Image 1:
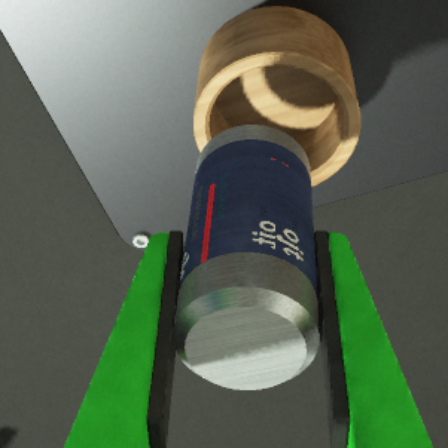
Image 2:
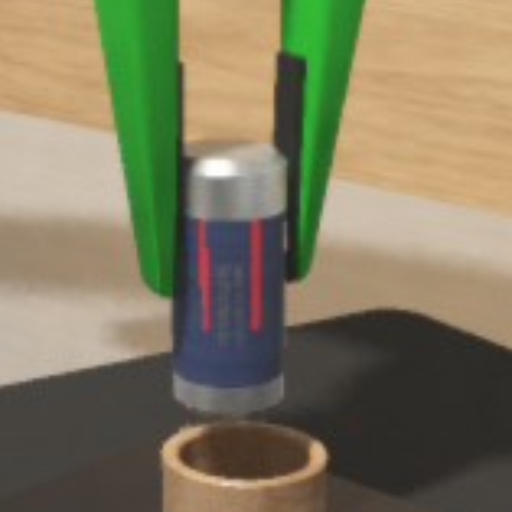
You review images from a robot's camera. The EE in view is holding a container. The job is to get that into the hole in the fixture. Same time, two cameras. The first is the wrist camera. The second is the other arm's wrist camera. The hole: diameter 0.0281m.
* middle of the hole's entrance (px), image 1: [277, 127]
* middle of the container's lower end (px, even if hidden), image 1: [253, 166]
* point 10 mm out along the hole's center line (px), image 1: [278, 154]
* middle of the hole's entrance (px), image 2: [244, 451]
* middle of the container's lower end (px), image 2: [228, 402]
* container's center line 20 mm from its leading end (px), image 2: [228, 301]
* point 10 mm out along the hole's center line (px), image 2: [245, 404]
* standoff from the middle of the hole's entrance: 0.012 m
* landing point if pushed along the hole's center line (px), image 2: [228, 457]
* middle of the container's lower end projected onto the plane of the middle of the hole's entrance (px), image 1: [253, 133]

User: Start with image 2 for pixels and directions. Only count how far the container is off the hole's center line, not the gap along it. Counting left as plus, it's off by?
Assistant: 3 mm

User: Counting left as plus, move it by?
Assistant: -3 mm

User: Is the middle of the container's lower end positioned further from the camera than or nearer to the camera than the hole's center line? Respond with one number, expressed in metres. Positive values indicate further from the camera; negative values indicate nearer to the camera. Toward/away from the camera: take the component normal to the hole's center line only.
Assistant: -0.004

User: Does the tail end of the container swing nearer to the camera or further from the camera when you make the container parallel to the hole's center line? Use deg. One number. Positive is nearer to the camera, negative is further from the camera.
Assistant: -1

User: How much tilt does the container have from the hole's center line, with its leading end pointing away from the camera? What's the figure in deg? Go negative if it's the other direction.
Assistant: 1
